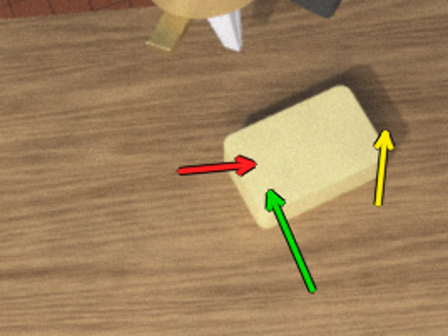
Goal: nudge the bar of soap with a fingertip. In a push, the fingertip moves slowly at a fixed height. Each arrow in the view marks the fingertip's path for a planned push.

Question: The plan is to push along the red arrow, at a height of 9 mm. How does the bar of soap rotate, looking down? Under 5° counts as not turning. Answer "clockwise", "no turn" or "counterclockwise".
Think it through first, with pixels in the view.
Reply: The push goes from [180, 171] to [252, 164].
In the view, it goes mostly right.
The center of mass is at [304, 156].
The push's line passes through the center of mass.
Pushing right, through the center of mass, slides it with almost no turn.
Answer: no turn
